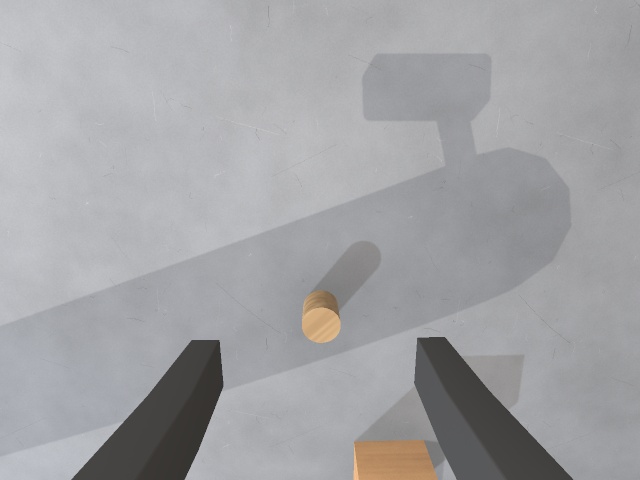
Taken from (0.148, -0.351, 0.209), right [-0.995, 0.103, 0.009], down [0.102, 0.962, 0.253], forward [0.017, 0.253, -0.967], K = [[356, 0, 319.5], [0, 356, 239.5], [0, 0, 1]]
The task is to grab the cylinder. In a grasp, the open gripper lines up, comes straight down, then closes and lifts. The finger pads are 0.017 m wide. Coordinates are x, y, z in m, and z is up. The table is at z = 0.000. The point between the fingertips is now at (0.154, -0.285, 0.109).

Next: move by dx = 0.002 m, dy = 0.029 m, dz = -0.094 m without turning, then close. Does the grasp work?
Yes.
